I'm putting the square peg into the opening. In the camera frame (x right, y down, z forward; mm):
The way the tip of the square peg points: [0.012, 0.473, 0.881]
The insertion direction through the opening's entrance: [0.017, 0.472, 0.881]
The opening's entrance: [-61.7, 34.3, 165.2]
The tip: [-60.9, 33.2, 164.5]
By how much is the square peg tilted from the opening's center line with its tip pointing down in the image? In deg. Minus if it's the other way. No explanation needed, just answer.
0
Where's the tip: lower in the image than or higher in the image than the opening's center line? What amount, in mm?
Higher, 0.6 mm
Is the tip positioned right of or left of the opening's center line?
Right
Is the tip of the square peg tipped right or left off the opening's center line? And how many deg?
0 degrees
